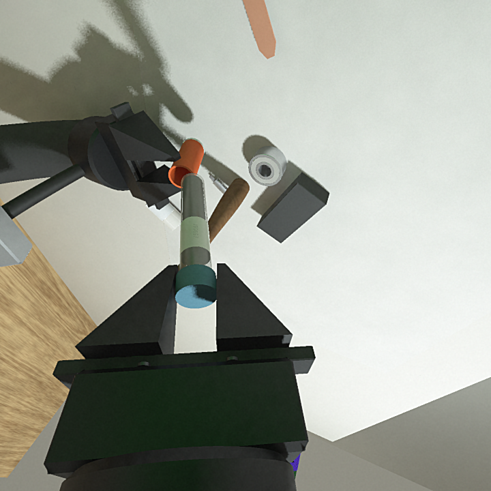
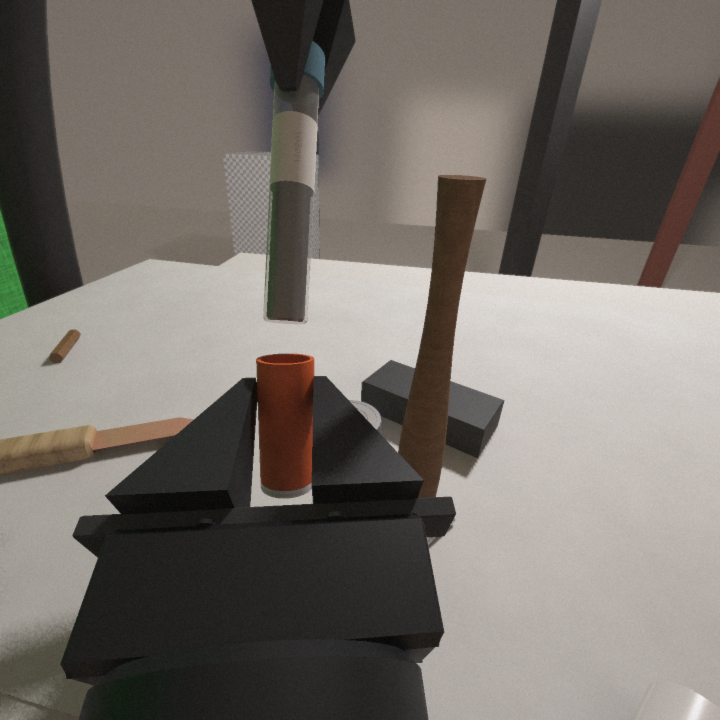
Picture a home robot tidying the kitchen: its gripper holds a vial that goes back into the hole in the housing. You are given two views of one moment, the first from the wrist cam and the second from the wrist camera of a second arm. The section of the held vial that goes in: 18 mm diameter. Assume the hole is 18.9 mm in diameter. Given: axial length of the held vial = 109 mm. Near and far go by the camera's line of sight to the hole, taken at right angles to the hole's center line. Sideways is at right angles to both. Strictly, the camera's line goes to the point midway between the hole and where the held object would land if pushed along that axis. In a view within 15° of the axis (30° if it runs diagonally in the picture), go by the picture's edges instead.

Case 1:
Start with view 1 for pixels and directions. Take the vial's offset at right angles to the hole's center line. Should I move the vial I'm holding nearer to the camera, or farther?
I should move it farther.
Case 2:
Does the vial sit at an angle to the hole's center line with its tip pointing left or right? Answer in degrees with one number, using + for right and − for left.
-11
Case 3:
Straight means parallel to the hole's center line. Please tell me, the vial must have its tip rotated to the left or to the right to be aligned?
To the right.
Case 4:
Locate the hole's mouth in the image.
(181, 177)
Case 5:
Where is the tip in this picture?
(192, 182)
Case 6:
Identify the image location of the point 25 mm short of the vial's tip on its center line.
(193, 201)
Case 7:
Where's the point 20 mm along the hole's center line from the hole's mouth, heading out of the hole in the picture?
(176, 190)
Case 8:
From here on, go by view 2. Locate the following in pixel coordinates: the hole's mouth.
(285, 358)
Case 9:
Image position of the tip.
(285, 322)
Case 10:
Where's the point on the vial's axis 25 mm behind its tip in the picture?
(288, 261)
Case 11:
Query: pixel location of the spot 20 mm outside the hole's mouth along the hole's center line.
(284, 306)
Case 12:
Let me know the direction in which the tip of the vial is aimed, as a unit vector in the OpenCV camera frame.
[-0.05, 1.00, 0.00]
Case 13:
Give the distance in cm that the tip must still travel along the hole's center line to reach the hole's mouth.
1.3 cm
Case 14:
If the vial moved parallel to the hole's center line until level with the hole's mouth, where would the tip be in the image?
(286, 352)
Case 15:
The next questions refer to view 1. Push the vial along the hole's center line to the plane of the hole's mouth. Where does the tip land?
(195, 174)
